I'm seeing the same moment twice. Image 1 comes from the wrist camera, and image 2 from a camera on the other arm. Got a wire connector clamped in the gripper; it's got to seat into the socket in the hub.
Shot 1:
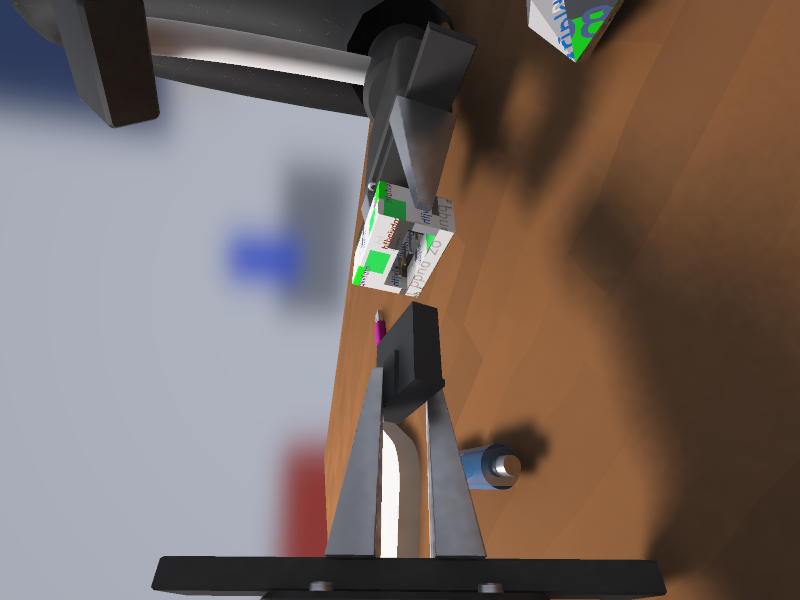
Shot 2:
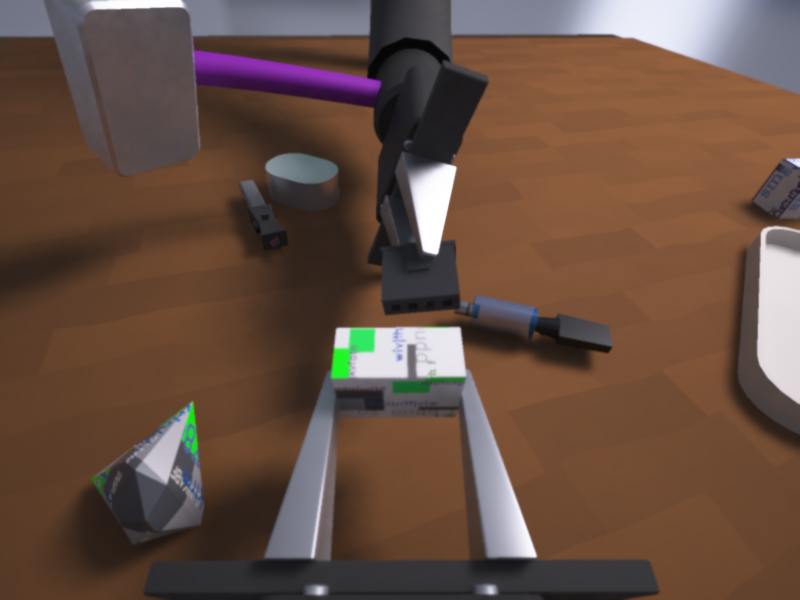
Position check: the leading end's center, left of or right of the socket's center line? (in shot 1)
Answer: left
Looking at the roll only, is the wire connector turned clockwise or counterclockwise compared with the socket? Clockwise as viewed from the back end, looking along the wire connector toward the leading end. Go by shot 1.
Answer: clockwise
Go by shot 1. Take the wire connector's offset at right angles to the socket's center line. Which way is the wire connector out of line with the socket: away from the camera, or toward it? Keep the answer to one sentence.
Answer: It is out of line away from the camera.
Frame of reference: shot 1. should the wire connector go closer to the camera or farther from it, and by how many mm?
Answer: closer to the camera, 8.3 mm
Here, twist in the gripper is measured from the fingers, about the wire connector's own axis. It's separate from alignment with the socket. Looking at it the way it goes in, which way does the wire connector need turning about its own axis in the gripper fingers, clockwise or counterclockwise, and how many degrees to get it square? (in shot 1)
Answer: 26° counterclockwise
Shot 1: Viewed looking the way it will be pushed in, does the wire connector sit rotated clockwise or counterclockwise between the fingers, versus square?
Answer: clockwise
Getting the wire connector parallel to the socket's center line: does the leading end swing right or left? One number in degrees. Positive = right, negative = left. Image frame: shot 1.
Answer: 0
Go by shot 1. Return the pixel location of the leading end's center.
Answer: (405, 327)
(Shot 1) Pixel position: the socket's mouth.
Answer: (407, 262)
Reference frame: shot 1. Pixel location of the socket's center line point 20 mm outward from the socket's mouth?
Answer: (408, 308)
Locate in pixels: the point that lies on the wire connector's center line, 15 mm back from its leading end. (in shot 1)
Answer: (405, 368)
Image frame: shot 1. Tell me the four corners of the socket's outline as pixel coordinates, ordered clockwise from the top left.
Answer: (408, 229), (435, 236), (407, 289), (383, 284)
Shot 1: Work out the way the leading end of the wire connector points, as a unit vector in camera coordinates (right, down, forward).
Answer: [0.01, -0.78, 0.63]
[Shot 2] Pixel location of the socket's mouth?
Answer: (398, 355)
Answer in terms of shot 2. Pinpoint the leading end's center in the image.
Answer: (421, 305)
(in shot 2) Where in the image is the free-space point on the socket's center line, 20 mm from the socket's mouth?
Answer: (398, 305)
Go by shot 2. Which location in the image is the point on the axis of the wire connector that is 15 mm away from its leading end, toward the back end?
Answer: (419, 273)
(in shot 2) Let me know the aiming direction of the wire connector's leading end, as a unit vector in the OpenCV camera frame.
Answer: [0.00, 0.78, -0.63]
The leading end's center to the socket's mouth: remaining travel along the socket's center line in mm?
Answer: 21.2 mm
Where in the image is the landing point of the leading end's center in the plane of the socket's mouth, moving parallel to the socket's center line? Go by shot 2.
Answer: (424, 358)
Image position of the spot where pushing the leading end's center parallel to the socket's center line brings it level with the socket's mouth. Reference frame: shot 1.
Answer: (405, 278)
